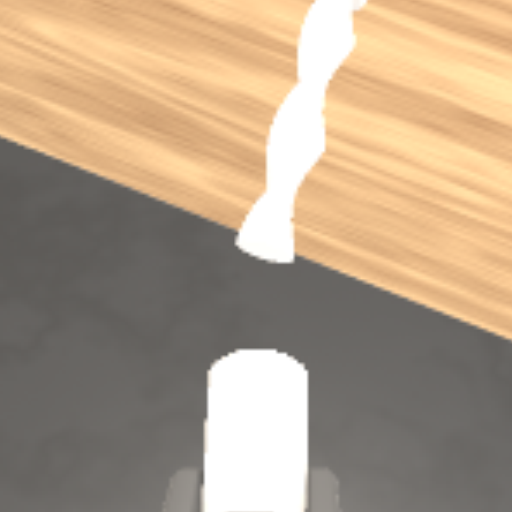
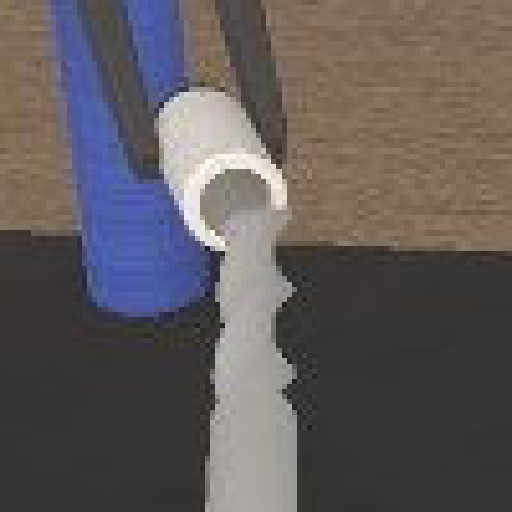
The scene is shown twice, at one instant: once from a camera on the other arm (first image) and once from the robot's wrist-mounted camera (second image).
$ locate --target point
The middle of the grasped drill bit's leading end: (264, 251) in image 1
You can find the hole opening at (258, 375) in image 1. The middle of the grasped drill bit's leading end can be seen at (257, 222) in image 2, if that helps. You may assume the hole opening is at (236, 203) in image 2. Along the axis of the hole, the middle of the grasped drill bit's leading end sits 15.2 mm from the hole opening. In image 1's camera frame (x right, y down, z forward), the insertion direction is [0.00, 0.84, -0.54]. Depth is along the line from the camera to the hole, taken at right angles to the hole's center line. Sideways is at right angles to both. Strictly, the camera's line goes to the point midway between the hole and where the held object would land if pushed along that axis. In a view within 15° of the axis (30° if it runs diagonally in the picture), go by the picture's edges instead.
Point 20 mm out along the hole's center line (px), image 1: (262, 241)
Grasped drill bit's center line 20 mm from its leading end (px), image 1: (301, 127)
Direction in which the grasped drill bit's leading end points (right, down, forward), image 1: [-0.21, 0.83, -0.51]
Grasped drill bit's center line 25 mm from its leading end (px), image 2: (255, 326)
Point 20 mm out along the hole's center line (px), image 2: (274, 277)
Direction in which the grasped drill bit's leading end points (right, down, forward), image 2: [-0.03, -0.49, 0.87]
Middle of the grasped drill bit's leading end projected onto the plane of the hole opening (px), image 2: (229, 169)
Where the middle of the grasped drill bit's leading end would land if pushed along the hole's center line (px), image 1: (261, 356)
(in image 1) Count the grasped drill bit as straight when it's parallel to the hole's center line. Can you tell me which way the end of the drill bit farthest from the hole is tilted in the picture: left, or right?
Right
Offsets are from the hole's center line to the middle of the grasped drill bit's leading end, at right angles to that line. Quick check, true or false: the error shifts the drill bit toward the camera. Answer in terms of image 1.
True
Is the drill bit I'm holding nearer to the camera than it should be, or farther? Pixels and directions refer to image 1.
It's nearer than it should be.
